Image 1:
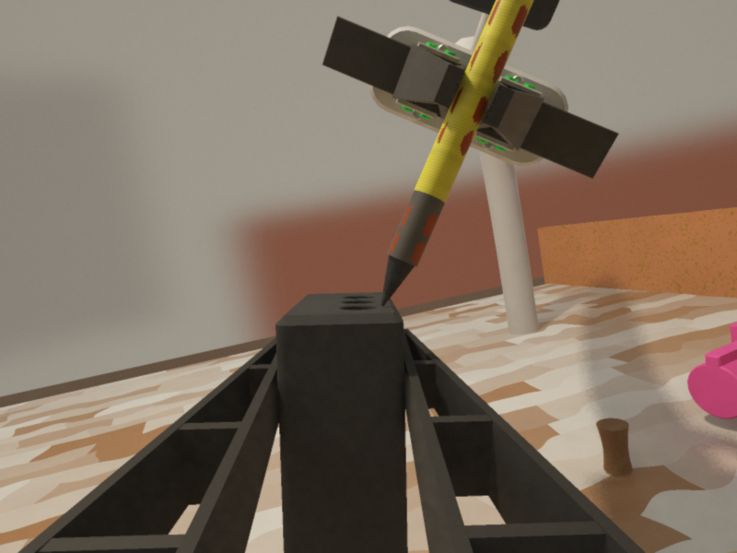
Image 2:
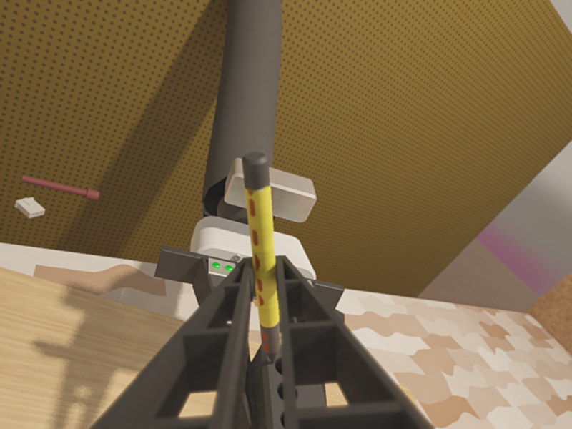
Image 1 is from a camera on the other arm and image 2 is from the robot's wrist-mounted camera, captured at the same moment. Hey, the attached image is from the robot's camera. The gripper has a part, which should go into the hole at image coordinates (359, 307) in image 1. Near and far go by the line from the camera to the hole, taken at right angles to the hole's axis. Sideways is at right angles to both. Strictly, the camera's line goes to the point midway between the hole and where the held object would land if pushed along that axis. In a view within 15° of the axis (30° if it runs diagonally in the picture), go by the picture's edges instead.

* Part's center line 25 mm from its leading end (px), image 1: (425, 206)
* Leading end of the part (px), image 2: (272, 362)
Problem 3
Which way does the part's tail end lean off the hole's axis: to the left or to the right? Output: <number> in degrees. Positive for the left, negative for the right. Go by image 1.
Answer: -25
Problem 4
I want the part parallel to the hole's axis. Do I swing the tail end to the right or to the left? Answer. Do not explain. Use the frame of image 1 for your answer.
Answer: Left
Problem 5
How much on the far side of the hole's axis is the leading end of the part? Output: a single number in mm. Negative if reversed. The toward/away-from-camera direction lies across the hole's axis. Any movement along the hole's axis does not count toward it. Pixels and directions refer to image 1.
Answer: 0
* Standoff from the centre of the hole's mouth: 0 mm
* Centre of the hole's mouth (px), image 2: (284, 366)
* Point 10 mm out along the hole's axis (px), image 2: (293, 352)
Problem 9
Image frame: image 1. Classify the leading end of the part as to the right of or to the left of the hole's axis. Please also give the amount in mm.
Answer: 5 mm right
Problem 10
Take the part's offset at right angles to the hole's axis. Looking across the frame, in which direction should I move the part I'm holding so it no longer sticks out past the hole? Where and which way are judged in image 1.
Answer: To the left.
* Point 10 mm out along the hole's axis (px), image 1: (357, 264)
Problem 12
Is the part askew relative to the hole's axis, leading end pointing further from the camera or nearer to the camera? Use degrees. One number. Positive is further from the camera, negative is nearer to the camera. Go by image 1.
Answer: 1
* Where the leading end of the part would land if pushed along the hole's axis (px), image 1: (382, 307)
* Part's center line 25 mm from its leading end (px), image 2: (269, 323)
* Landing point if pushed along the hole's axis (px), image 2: (272, 363)
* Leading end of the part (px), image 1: (382, 305)
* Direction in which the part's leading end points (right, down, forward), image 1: [-0.39, 0.92, 0.07]
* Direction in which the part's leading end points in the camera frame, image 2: [0.03, 0.84, 0.55]
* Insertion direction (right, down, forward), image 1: [0.02, 1.00, 0.06]
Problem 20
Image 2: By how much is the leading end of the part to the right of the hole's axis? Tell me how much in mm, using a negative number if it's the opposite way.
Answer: -5
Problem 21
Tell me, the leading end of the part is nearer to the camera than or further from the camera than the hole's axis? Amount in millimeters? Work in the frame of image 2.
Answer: 2 mm nearer
